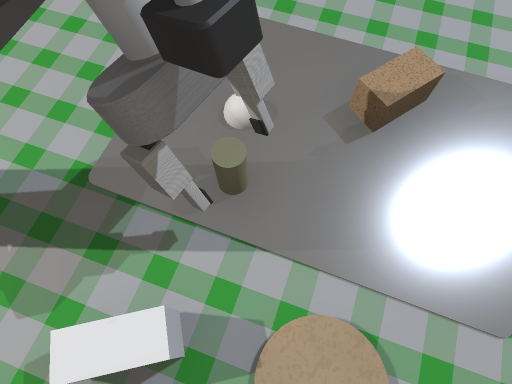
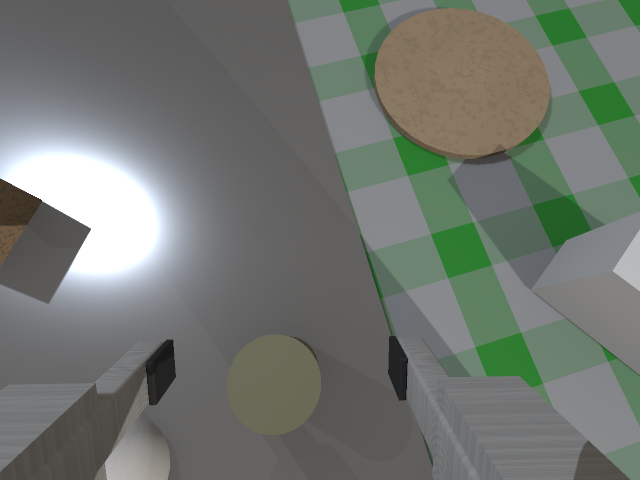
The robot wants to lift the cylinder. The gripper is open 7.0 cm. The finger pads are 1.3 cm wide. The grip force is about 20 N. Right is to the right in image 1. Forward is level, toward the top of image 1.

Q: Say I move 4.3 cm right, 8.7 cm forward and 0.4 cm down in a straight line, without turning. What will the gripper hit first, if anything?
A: The cylinder
